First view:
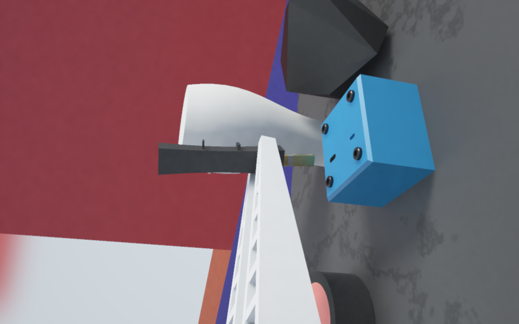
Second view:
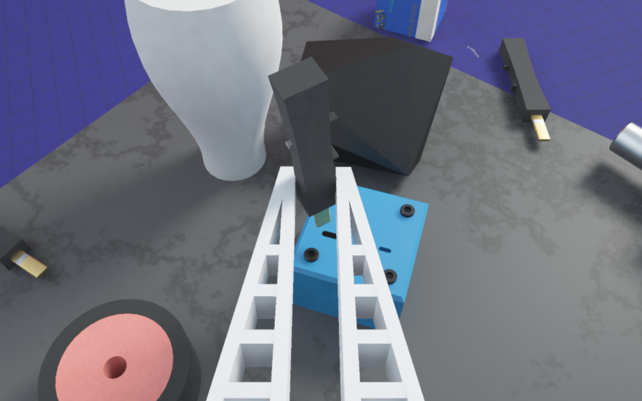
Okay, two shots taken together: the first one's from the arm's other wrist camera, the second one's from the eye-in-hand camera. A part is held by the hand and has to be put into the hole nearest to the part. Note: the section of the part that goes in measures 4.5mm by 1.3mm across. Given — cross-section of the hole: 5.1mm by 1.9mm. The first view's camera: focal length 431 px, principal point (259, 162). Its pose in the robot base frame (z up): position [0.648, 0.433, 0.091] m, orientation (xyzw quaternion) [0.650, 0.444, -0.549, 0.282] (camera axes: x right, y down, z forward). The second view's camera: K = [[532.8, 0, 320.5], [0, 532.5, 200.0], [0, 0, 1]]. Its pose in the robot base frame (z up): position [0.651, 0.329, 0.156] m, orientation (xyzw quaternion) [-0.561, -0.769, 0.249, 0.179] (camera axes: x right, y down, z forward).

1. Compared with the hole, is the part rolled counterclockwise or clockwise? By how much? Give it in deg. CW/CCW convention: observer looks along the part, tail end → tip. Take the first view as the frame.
45° counterclockwise
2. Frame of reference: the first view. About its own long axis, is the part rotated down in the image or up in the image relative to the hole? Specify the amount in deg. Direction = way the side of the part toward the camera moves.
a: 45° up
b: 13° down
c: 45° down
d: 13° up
a
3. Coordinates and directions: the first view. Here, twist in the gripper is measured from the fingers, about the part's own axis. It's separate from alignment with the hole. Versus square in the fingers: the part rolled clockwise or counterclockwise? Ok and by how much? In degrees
27° counterclockwise
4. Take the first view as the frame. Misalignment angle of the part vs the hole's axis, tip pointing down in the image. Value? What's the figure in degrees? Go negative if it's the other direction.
-6
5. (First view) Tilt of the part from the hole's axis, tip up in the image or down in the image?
Up
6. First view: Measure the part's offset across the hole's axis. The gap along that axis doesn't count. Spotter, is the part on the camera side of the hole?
No
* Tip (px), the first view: (313, 160)
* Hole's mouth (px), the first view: (332, 158)
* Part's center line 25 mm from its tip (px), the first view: (246, 159)
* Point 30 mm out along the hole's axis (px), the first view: (253, 147)
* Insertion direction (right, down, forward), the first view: [0.96, 0.12, 0.24]
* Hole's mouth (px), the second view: (330, 235)
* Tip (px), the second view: (323, 223)
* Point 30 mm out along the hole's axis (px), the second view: (331, 167)
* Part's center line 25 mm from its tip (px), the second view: (314, 170)
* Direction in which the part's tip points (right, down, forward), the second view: [0.09, 0.52, 0.85]
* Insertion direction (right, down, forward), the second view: [0.00, 0.58, 0.81]
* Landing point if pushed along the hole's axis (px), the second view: (323, 236)
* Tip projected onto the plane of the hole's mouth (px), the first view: (330, 162)
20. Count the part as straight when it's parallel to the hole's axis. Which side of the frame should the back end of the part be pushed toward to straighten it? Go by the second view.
Right
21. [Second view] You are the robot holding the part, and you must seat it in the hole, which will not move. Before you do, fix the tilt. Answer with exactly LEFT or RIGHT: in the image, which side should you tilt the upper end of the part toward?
RIGHT
